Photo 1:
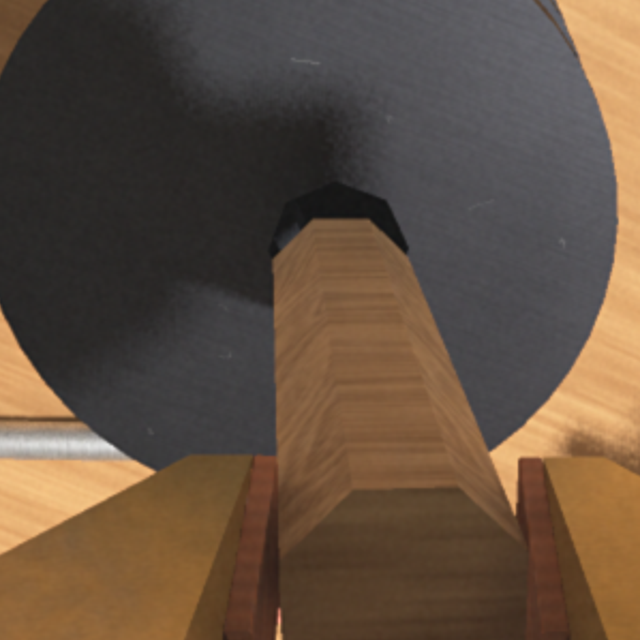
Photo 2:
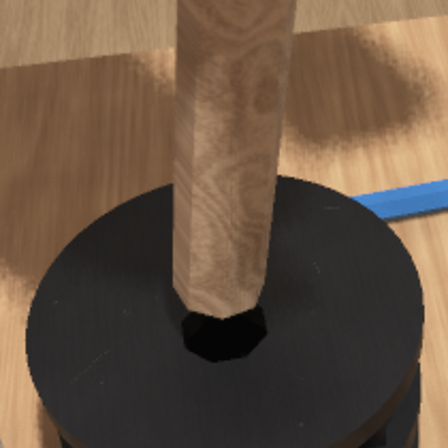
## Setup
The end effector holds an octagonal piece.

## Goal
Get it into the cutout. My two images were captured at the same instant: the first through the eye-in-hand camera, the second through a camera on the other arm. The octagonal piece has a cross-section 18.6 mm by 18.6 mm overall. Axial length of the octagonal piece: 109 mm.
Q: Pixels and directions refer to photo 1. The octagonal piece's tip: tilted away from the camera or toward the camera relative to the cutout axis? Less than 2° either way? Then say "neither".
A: away
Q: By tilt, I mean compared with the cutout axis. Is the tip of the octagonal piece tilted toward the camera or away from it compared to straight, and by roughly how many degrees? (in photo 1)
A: Away from the camera, 9°
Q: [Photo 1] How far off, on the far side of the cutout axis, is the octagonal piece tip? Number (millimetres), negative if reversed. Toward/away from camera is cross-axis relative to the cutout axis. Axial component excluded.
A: -0.5
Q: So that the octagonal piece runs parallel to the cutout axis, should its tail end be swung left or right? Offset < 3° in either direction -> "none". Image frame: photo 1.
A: left
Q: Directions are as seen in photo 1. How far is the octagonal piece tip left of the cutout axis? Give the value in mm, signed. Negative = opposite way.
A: -0.9
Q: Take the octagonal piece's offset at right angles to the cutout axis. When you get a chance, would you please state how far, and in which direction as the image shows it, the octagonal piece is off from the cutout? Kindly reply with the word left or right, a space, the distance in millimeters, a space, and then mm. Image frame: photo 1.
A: right 0.9 mm
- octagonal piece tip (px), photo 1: (341, 286)
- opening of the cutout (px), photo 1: (338, 249)
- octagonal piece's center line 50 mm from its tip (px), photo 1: (361, 386)
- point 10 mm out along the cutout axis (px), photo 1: (336, 273)
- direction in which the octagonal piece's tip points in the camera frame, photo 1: [-0.09, -0.33, 0.94]
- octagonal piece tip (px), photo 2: (218, 283)
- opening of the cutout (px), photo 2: (224, 327)
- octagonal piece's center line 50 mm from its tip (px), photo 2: (231, 97)
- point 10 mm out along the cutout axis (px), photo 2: (218, 299)
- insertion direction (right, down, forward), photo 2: [0.06, 0.64, 0.77]
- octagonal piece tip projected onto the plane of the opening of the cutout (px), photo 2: (227, 329)
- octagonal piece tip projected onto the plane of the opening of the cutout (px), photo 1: (344, 247)
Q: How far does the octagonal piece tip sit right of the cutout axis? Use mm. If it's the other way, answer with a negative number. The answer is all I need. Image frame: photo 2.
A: 0.7
